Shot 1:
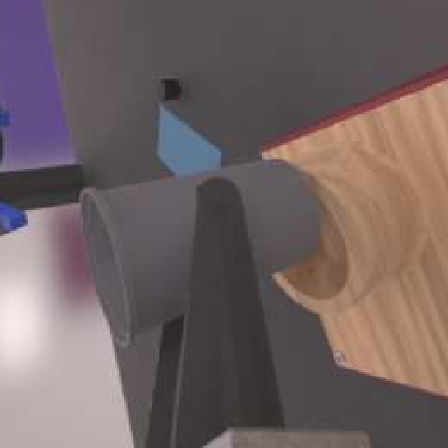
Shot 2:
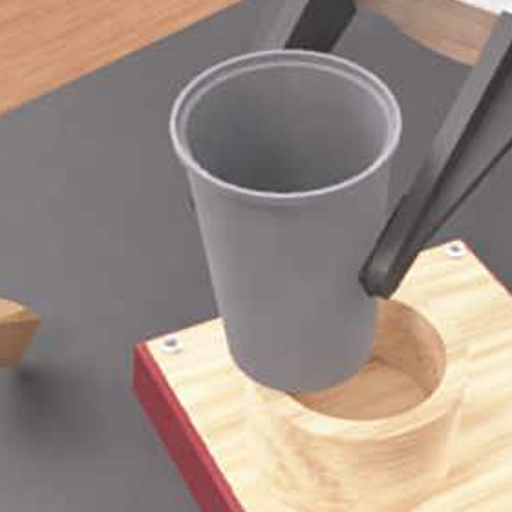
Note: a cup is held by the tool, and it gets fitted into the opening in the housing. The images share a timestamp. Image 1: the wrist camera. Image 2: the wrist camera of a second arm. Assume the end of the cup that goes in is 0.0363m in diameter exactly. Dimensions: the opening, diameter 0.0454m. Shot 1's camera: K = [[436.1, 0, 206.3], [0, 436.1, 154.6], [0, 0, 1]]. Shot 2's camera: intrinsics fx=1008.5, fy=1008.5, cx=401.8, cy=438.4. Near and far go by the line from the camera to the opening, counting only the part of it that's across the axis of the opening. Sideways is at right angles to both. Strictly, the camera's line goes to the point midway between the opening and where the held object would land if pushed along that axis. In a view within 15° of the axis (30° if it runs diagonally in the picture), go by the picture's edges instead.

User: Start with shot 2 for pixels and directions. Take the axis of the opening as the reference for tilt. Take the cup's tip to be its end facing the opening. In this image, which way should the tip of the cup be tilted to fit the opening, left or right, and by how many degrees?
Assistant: Left, 3 degrees
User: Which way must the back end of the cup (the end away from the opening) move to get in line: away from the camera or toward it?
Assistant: Away from the camera
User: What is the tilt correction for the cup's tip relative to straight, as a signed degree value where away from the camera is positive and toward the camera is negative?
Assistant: -5°
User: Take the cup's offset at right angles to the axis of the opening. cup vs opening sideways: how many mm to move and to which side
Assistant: 14.2 mm, right
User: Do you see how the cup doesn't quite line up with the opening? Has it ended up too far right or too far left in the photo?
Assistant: It's ended up too far left.
